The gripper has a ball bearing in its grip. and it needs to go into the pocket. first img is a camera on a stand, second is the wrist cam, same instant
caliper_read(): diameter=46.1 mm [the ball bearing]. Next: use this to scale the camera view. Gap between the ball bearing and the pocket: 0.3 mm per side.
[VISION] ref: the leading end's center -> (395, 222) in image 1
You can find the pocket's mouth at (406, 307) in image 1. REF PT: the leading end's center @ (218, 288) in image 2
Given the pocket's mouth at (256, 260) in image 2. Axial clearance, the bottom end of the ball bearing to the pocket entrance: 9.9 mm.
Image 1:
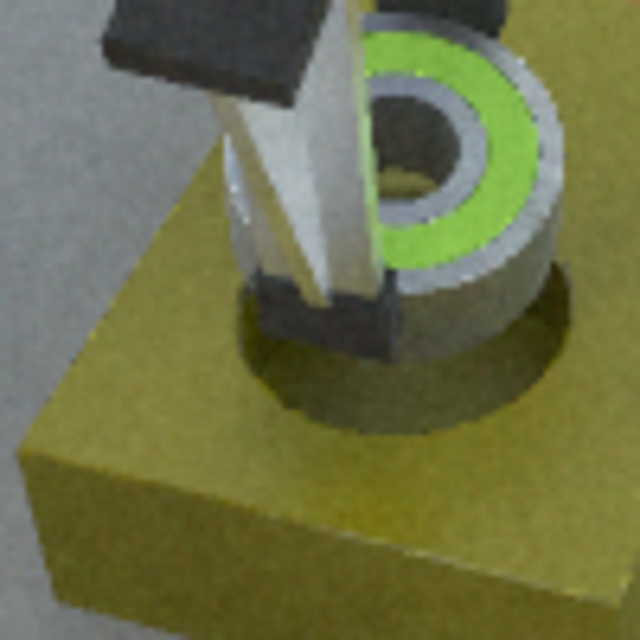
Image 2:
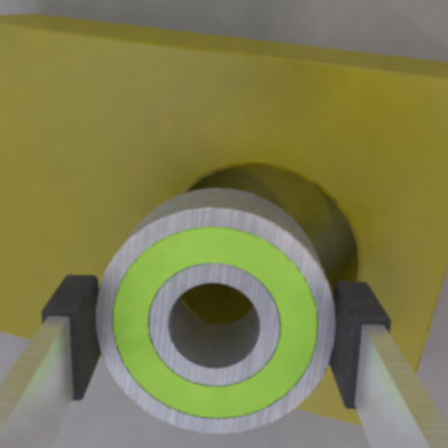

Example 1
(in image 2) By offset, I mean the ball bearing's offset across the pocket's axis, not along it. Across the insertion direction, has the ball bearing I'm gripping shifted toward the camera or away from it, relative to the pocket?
It has shifted away from the camera.

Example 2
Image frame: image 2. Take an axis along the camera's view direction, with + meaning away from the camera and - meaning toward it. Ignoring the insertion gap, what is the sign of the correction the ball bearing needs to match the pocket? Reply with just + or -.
-

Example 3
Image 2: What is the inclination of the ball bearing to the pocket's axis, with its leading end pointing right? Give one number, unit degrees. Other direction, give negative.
-7

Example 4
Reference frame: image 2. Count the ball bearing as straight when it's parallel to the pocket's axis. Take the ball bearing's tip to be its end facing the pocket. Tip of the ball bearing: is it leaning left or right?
Left.

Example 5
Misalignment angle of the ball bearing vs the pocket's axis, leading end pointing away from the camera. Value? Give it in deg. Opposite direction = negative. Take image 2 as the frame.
+12

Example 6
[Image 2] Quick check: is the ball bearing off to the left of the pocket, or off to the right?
It's off to the left.
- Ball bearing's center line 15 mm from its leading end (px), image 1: (395, 165)
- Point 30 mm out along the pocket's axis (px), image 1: (387, 156)
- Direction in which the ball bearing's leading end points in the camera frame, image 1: [-0.15, 0.50, 0.85]
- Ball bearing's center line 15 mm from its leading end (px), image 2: (214, 316)
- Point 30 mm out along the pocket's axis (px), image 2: (228, 333)
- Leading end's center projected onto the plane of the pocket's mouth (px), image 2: (228, 268)
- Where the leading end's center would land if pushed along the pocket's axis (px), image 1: (401, 270)
